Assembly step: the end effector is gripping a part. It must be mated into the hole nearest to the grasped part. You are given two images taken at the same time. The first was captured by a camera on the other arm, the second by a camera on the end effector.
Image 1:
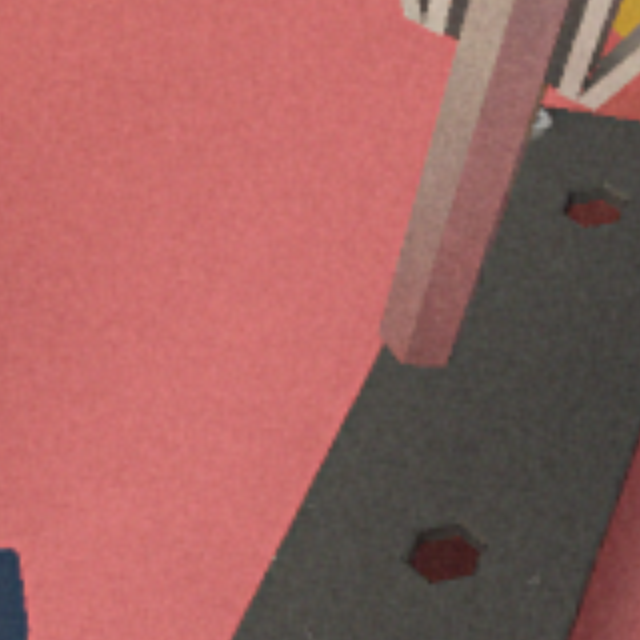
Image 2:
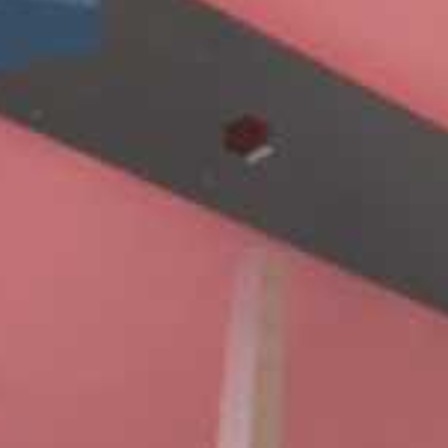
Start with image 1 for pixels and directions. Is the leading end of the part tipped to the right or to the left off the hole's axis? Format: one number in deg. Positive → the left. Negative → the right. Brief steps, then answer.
Leading end at (418, 340)
30 mm back along its center line: (498, 81)
If it were straight, that would be at (381, 52)
The difference has a component of 112.0 px to the right
At about 13.08 px/mm, that's 112.0 / 13.08 = 8.6 mm
Its back end leans asin(8.6 / 30) = 17° that way, so its leading end points to the left
Final answer: 17

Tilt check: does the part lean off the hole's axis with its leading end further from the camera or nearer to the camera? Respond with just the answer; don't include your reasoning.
further

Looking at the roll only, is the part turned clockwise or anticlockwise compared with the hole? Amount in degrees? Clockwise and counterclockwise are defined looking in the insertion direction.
3 degrees clockwise
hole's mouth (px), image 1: (445, 549)
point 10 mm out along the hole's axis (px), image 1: (437, 488)
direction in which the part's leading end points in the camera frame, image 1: [-0.30, 0.53, 0.80]
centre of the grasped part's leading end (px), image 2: (261, 259)
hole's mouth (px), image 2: (246, 139)
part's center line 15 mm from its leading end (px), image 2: (253, 366)
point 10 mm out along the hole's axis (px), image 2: (250, 172)
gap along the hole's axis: 30.8 mm
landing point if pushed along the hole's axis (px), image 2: (246, 139)
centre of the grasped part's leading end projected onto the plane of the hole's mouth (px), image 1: (445, 549)

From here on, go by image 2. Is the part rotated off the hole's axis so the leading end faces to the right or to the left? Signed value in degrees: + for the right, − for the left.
10

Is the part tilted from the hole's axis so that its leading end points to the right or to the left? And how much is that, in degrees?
10 degrees right
